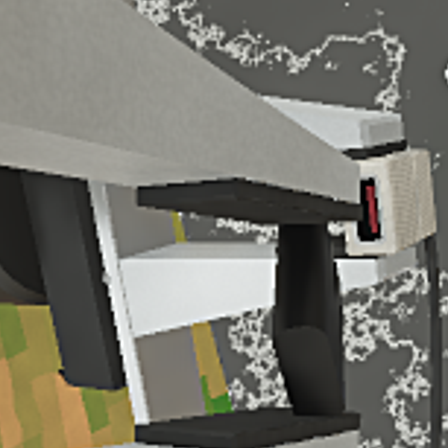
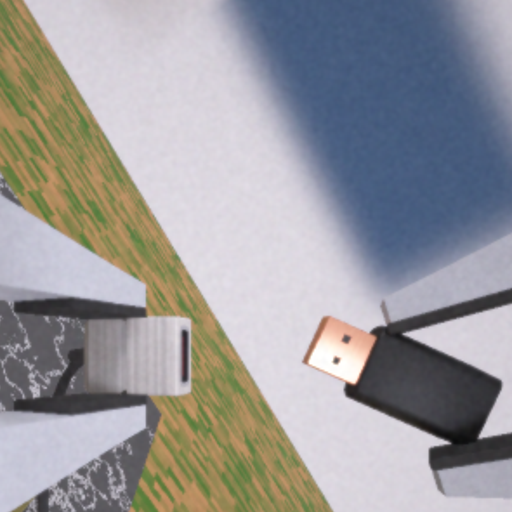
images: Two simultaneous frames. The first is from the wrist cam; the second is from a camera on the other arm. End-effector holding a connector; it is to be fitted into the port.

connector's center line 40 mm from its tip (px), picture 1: (309, 368)
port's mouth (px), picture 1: (366, 210)
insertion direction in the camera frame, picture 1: [0.39, -0.28, 0.88]
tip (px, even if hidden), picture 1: (310, 215)

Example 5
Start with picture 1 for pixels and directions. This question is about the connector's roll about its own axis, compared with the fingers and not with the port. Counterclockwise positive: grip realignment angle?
-12°

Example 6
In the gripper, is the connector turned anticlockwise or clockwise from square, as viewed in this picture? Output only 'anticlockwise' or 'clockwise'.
anticlockwise

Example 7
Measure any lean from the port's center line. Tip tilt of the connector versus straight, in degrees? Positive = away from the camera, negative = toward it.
+16°

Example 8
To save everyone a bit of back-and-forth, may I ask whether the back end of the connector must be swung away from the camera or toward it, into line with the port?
Away

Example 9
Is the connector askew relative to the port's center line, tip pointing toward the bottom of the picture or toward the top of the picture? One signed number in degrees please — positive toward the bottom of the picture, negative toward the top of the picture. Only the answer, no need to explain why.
-29
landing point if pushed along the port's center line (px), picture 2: (188, 340)
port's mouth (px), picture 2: (184, 356)
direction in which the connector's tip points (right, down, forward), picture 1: [-0.05, -0.62, 0.78]
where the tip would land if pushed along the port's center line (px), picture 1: (380, 190)
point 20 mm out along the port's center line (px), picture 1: (322, 227)
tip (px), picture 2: (315, 339)
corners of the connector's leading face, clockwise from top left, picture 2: (322, 315), (329, 315), (307, 364), (301, 362)
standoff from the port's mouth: 30.1 mm
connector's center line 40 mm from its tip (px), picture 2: (471, 409)

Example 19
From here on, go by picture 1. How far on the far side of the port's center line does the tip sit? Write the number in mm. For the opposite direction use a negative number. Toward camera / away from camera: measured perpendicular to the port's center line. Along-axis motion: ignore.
-4.4

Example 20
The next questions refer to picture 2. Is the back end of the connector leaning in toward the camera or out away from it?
away
